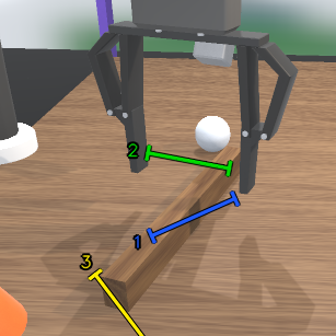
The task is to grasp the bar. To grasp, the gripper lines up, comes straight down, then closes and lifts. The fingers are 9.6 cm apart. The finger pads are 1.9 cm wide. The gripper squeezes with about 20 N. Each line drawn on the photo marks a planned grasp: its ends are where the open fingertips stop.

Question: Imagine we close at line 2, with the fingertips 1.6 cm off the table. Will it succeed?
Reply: No
